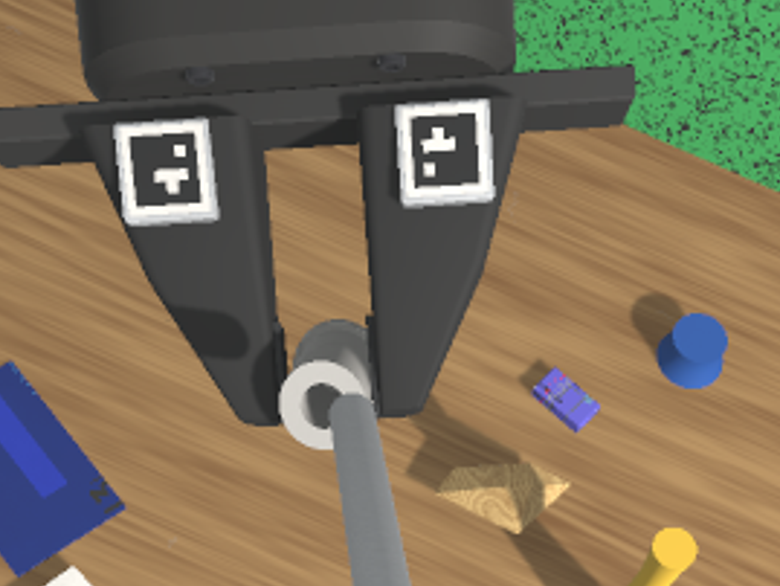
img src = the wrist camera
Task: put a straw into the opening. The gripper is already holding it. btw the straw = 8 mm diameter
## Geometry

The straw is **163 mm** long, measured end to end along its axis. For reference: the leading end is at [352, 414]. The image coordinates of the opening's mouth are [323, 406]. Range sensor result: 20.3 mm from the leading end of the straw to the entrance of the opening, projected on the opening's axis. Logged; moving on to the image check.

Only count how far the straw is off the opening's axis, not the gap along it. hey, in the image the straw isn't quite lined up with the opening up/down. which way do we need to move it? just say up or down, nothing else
down
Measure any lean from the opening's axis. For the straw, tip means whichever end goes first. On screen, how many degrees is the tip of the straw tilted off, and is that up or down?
9.8°, up
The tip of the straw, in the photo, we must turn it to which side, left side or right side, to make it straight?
right
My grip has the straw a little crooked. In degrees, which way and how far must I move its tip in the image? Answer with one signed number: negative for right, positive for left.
-8.7°
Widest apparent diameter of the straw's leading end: 46 px
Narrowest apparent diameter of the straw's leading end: 43 px
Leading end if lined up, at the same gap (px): [310, 434]
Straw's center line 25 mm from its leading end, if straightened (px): [338, 455]
